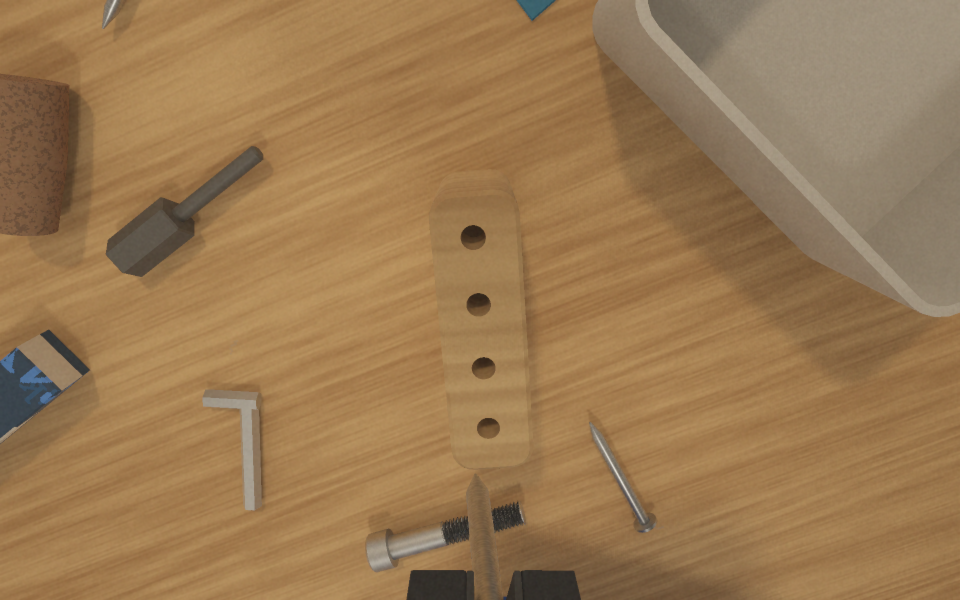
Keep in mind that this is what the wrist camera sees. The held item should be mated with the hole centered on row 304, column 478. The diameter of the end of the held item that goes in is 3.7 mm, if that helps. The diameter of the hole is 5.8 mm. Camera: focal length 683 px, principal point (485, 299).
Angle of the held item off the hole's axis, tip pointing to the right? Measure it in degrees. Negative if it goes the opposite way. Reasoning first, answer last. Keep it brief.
Tip at (475, 474)
20 mm back along its center line: (484, 553)
If it were straight, that would be at (475, 552)
The difference has a component of 8.9 px to the right
At about 7.22 px/mm, that's 8.9 / 7.22 = 1.2 mm
Its tail end leans asin(1.2 / 20) = 3° that way, so its tip points to the left
Final answer: -3
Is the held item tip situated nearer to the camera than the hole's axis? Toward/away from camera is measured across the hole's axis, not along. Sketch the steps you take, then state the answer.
Tip at (475, 474), hole at (478, 304)
Gap along the axis ≈ 53.0 mm
Pushed straight in, it lands at (476, 356)
Its miss has a component of 51.9 px further from the camera
Scale that way ≈ 3.97 px/mm
Offset = 51.9 / 3.97 = 13.1 mm
Final answer: No
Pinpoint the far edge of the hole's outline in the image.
(478, 316)
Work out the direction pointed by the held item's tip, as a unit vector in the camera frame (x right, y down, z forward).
[-0.07, -0.30, 0.95]
